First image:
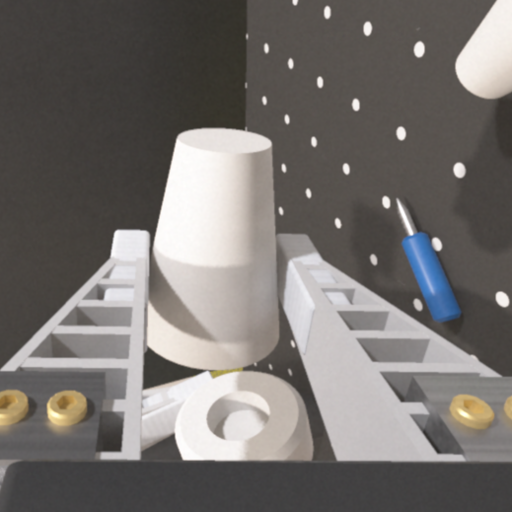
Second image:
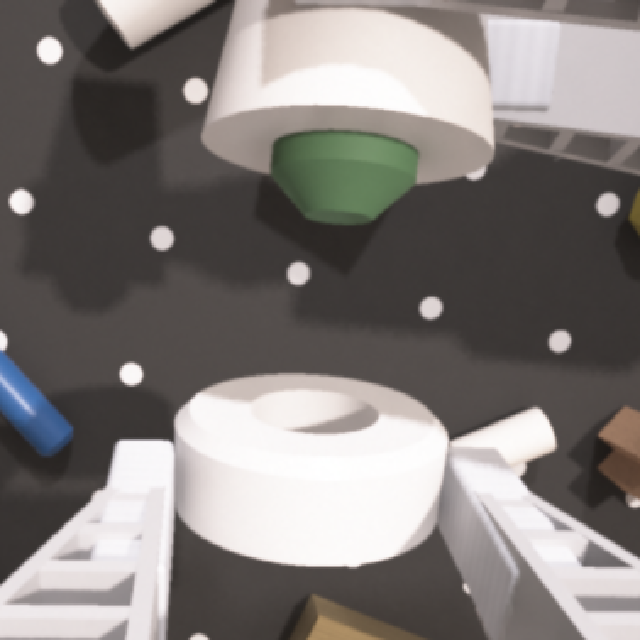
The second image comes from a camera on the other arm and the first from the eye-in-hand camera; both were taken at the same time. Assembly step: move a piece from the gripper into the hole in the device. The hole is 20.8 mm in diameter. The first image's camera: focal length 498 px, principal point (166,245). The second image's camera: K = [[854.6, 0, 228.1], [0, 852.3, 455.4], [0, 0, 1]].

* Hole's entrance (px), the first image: (237,414)
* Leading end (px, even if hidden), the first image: (205,348)
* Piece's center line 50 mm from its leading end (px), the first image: (219,188)
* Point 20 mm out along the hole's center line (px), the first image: (224,368)
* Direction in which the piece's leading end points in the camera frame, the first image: [-0.04, 0.89, 0.45]
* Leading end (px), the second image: (338,217)
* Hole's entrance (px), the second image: (313,411)
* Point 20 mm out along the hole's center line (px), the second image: (322,286)
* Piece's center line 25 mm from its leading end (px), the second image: (356,35)
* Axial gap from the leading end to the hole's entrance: 3.1 cm
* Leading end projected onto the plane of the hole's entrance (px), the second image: (322,419)
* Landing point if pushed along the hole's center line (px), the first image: (227,421)
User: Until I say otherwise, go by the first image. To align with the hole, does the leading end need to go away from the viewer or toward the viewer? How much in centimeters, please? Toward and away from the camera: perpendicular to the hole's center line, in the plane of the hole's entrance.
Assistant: Away, 0.1 cm
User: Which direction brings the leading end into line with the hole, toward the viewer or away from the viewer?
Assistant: Away
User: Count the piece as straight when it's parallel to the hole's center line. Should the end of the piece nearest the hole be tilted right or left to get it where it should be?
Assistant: right
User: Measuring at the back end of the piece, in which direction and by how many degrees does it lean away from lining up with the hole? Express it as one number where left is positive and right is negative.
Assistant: -18°
